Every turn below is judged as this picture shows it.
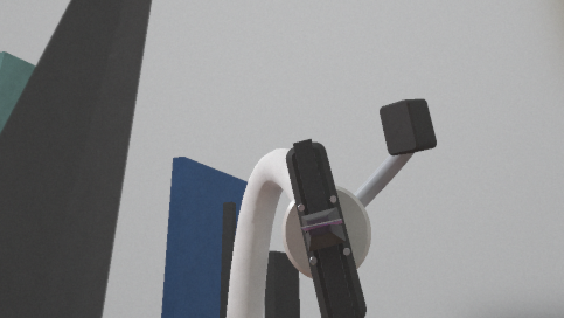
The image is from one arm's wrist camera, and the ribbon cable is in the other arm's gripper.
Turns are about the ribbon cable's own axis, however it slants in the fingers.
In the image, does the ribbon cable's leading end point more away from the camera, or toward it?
toward
